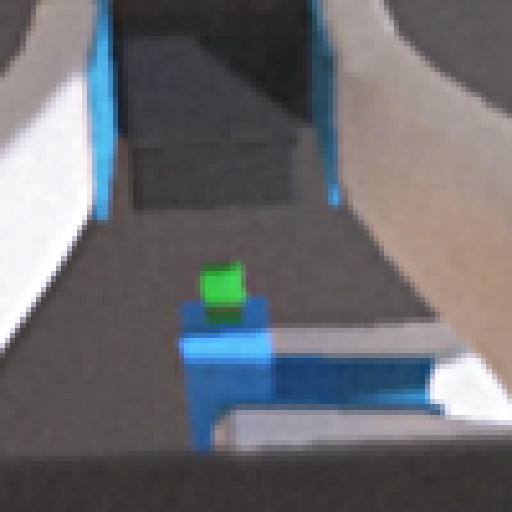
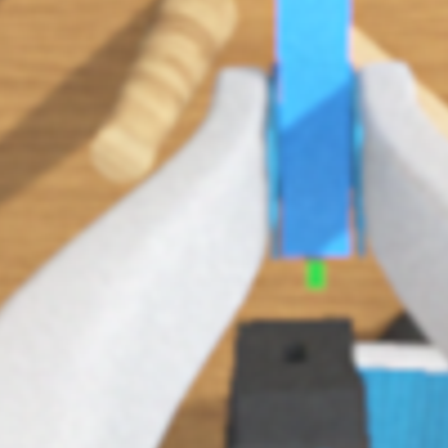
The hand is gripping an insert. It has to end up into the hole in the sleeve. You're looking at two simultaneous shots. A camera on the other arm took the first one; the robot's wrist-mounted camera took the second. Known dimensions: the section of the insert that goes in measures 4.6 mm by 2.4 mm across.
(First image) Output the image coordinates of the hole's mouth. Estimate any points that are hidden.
(215, 173)

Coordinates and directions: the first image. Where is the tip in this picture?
(220, 268)

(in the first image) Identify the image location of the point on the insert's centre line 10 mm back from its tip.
(227, 339)

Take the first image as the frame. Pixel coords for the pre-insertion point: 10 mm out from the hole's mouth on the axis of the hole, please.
(218, 246)

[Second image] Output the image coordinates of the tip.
(315, 281)

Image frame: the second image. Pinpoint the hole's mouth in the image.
(294, 353)

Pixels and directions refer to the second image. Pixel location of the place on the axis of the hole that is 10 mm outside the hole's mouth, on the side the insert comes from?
(291, 289)

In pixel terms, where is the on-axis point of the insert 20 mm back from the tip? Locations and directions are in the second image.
(313, 146)

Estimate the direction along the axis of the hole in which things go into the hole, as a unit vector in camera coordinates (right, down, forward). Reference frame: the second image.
[0.04, 0.93, 0.37]

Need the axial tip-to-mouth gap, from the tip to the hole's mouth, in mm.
11.1

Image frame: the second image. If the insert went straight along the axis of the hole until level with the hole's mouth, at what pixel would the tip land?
(317, 352)

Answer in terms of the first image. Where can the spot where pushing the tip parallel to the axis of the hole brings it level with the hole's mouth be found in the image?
(216, 185)

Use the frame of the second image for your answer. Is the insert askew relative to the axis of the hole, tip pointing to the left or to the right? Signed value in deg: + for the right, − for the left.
-1

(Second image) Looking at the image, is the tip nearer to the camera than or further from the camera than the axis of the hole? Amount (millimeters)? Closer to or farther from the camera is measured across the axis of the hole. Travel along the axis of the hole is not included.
0.1 mm nearer

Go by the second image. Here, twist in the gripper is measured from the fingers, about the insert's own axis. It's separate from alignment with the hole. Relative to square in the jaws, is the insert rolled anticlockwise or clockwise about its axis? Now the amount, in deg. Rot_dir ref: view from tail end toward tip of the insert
Unclear from this view: somewhere between 27° clockwise and 5° anticlockwise. A closer look or another angle would help.

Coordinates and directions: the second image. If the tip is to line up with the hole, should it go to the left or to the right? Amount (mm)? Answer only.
3.1 mm left

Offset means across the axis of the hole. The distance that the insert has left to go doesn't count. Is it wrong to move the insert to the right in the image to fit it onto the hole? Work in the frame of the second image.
Yes

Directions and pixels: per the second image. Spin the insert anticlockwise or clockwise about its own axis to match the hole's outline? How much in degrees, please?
Can't tell exactly from this view: somewhere between 15° clockwise and 17° anticlockwise. A closer look or another angle would help.
